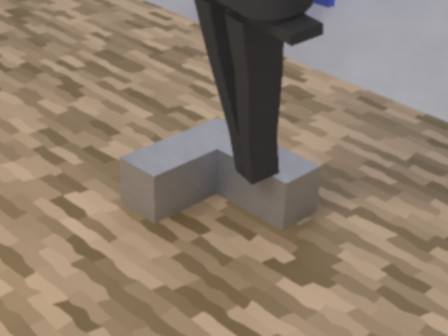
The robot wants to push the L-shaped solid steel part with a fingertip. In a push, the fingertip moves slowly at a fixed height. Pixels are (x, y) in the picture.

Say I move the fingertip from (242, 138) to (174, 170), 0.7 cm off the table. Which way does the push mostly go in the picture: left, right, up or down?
left

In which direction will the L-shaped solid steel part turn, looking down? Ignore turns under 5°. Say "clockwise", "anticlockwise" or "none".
anticlockwise
